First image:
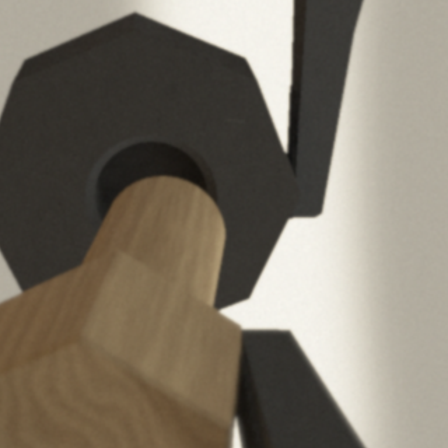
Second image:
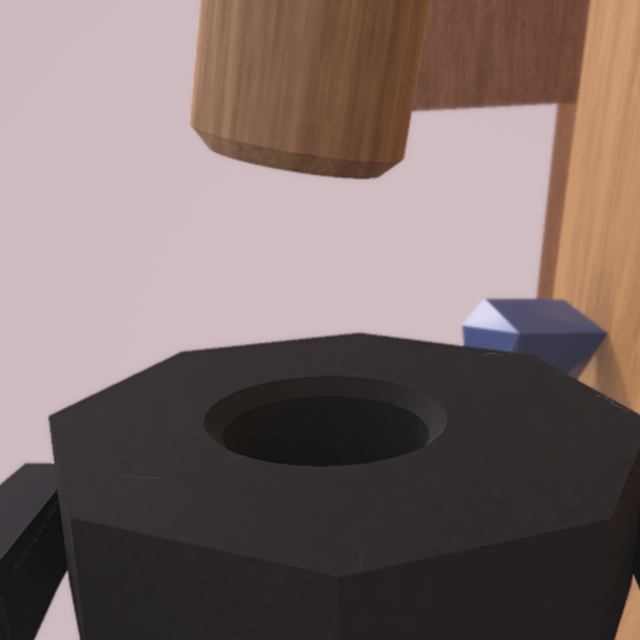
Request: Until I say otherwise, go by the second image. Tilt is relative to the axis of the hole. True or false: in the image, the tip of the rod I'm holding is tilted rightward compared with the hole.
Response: False
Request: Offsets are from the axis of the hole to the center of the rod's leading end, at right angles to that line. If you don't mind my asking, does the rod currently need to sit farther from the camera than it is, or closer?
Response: farther
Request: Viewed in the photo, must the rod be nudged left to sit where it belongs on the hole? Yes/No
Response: No
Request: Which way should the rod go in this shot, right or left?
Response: It should go right.
